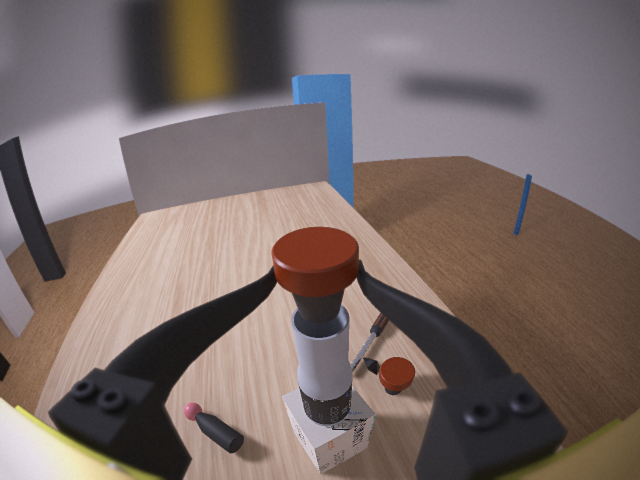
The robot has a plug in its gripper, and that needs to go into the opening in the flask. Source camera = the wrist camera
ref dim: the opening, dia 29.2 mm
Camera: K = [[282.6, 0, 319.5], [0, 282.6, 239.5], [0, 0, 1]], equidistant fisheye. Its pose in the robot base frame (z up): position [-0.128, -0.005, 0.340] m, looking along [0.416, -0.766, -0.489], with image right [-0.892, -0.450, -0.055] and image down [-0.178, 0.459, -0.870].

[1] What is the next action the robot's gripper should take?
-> It's lined up and straight, so slide it straight in.

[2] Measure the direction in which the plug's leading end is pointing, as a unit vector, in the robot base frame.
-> [0.00, 0.00, -1.00]

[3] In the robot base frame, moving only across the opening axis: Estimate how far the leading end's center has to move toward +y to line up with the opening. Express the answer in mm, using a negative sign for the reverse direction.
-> 0.0

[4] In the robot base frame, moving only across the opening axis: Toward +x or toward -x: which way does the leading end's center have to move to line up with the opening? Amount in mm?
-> 0.0 mm

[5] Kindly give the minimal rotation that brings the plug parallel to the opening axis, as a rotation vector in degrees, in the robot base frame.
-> [0, 0, 0]
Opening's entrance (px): [320, 318]
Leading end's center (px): [319, 308]
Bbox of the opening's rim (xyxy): [293, 300, 347, 337]
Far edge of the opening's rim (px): [318, 300]
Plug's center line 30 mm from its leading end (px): [316, 262]
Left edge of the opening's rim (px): [293, 319]
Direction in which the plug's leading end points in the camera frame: [0.05, 0.87, 0.49]
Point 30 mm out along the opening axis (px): [316, 274]
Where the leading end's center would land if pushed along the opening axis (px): [320, 318]
